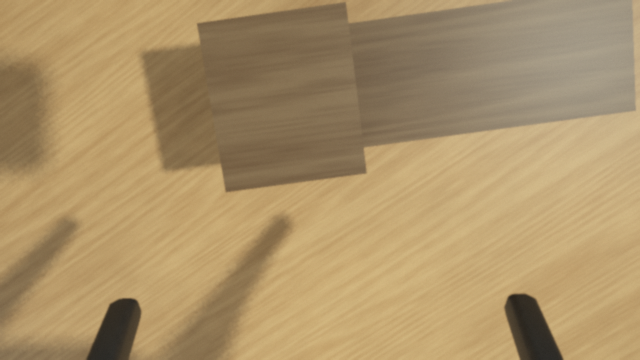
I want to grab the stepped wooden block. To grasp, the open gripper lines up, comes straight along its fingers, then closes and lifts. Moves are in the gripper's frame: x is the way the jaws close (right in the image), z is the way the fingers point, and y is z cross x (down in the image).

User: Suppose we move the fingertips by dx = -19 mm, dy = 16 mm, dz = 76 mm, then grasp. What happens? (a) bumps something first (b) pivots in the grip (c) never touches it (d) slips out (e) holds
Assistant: e

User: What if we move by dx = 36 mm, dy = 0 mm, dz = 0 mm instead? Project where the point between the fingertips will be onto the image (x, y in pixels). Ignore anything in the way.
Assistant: (491, 302)

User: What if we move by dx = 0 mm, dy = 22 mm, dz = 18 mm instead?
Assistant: (322, 300)

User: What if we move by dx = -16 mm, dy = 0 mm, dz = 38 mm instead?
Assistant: (260, 189)

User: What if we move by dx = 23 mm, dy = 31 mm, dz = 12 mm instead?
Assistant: (409, 337)

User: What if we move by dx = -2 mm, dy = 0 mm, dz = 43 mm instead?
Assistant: (312, 174)

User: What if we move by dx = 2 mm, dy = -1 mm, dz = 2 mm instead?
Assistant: (333, 294)

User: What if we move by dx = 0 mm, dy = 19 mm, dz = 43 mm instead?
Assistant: (321, 223)

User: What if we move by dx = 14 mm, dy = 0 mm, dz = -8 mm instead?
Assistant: (392, 335)
